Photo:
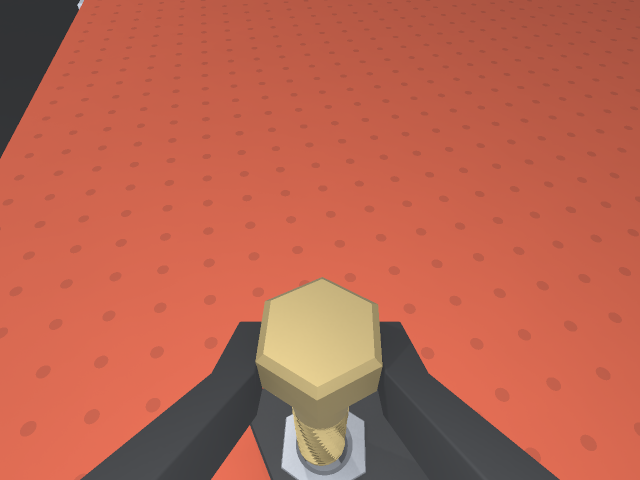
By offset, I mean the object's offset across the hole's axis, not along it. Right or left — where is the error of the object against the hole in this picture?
Left
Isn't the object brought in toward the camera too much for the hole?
Yes
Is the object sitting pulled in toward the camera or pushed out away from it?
Pulled in toward the camera, 2 mm.
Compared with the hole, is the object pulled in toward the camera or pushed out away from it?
Pulled in
